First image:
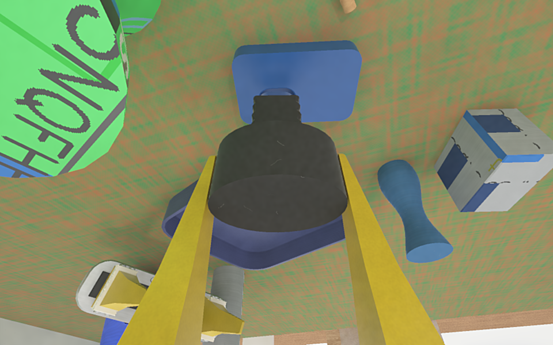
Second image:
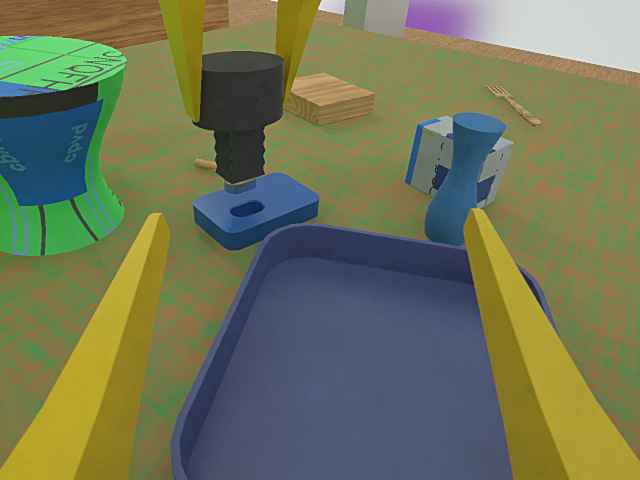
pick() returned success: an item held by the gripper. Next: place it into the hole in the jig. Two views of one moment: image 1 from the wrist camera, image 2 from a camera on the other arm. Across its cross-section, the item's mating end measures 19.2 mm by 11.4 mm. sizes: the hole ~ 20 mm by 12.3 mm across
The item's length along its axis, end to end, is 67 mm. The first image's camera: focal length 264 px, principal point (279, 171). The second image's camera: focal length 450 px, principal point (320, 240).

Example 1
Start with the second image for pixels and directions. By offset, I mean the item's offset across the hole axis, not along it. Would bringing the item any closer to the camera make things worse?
No

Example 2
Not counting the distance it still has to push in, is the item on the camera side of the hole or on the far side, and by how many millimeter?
On the far side, 4.4 mm.

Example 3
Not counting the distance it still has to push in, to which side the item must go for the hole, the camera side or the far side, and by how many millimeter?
To the camera side, 4.4 mm.

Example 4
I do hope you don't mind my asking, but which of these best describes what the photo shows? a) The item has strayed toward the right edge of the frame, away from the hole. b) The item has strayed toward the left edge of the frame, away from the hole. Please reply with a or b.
b

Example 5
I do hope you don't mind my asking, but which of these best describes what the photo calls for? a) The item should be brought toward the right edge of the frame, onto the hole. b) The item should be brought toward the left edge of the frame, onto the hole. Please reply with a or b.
a

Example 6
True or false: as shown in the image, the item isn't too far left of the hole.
False
